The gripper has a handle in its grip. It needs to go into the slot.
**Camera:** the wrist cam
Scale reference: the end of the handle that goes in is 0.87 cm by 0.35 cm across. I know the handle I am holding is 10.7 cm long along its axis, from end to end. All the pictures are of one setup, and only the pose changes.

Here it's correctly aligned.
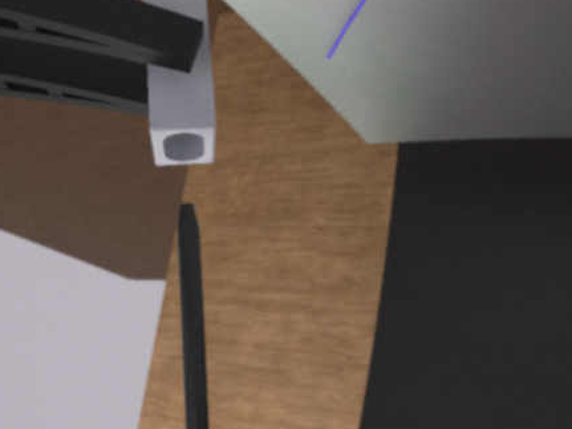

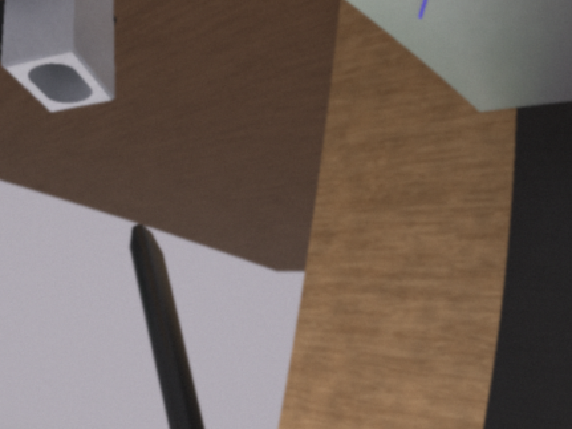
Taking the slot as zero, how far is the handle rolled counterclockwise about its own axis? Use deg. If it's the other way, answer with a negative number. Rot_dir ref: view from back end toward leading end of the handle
8

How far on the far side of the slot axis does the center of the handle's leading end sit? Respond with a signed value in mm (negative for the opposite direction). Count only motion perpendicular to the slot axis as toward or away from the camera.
30.3

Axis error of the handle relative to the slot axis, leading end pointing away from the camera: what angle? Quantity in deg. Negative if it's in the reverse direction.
14

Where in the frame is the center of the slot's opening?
(60, 84)

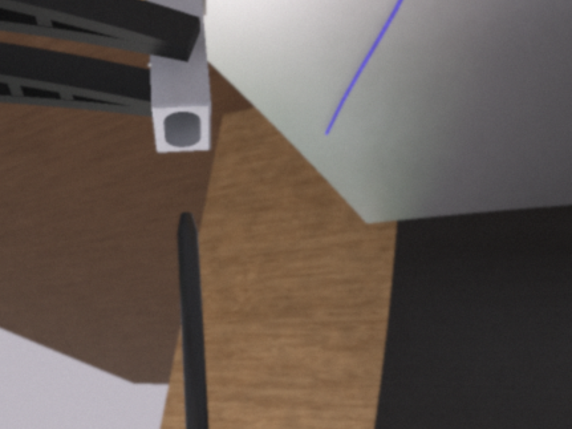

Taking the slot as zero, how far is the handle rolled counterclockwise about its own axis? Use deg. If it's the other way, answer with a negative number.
0

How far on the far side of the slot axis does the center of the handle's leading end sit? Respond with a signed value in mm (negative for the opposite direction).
-0.6

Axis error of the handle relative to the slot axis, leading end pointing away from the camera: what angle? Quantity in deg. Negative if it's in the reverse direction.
0

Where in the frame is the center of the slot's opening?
(182, 130)

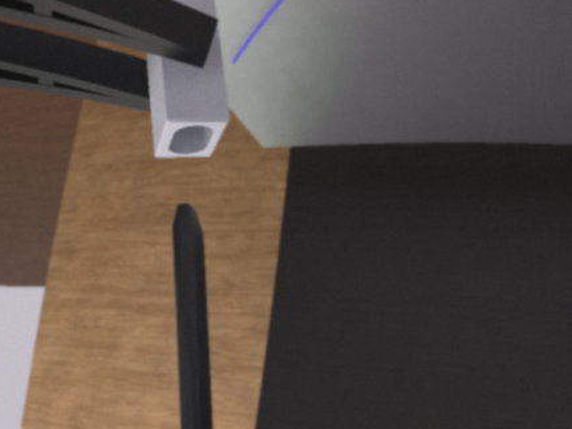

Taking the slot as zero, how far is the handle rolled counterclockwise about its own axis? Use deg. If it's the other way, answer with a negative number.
27

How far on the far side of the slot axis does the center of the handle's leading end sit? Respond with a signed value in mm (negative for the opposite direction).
-2.2

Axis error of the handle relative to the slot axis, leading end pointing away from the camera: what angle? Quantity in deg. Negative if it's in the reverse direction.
0

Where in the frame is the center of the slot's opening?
(190, 140)

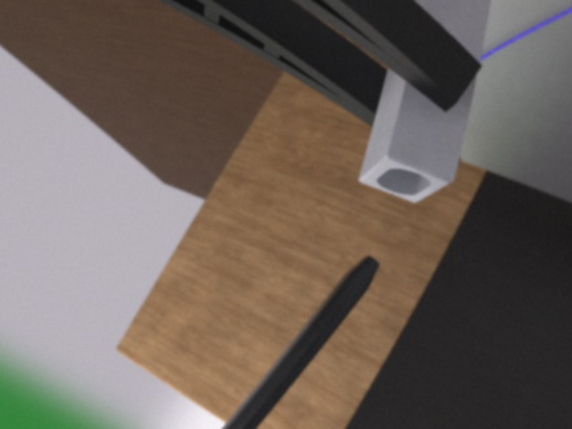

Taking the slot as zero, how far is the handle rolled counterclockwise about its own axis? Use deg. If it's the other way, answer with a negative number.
3

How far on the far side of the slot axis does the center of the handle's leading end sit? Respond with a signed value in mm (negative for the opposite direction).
3.1

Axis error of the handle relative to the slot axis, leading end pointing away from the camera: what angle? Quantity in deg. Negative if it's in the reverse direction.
-2

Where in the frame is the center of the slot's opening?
(402, 182)

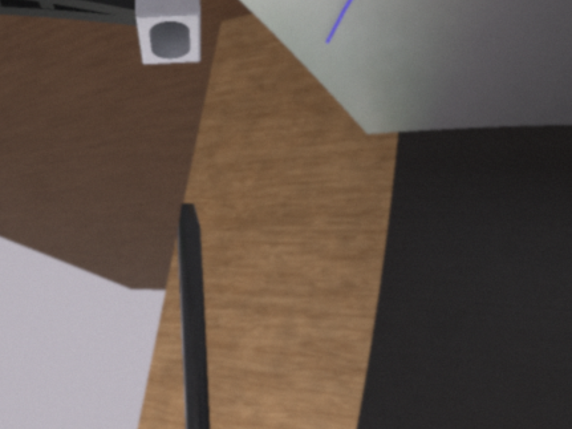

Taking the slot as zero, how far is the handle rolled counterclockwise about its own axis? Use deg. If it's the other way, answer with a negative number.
-3

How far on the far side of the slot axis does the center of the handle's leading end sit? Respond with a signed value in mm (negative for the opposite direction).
5.3

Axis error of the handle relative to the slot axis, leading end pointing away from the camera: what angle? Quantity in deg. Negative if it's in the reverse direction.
-1

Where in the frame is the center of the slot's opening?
(170, 40)

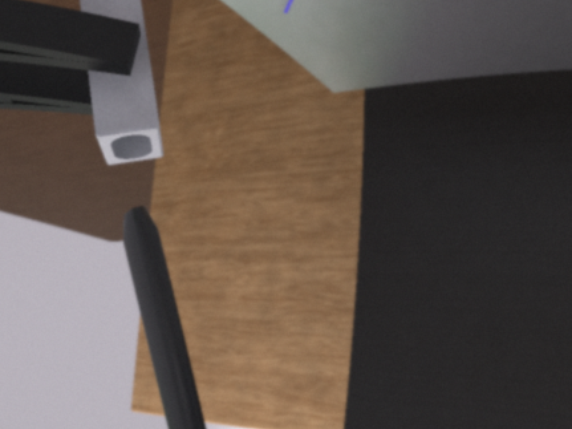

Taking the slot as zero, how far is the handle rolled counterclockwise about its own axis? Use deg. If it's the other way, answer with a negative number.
-26

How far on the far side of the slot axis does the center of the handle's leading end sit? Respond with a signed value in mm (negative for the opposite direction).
-8.5

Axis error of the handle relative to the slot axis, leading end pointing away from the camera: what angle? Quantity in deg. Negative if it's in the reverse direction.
-4

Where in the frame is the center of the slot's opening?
(132, 147)

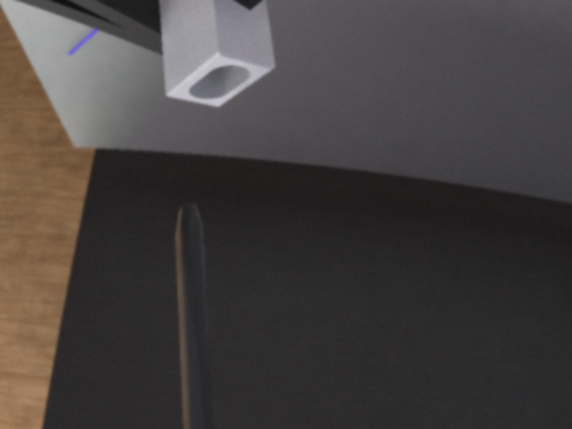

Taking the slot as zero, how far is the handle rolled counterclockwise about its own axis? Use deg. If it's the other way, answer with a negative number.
22

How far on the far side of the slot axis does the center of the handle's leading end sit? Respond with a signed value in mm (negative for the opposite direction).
9.0

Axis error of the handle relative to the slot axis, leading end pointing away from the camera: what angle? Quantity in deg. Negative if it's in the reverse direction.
1

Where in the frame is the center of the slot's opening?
(219, 82)
